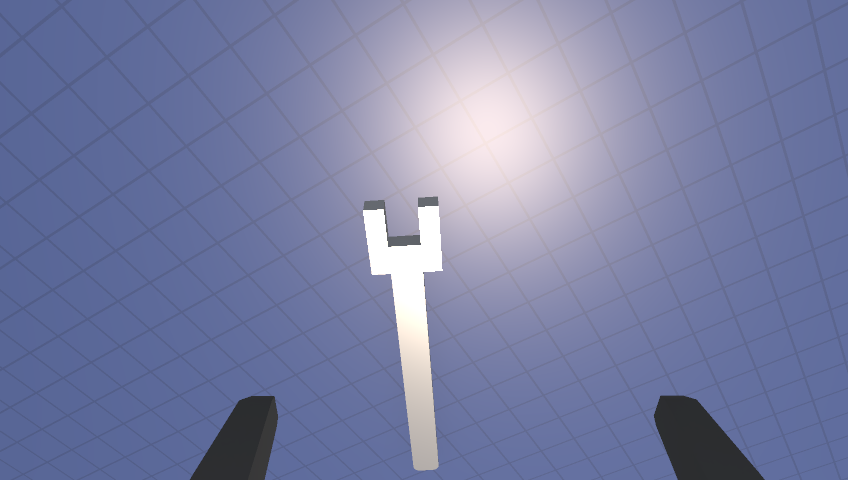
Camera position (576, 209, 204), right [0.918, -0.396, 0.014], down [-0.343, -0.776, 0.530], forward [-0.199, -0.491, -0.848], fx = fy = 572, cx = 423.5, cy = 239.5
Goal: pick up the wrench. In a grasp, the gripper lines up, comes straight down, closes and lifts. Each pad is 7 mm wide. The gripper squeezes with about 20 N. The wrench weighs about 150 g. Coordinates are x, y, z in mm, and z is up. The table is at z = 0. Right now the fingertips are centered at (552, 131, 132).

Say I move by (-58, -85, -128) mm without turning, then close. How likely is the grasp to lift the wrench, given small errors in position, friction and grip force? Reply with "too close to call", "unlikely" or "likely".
likely

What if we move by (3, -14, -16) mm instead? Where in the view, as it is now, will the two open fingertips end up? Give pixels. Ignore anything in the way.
(337, 386) and (655, 386)
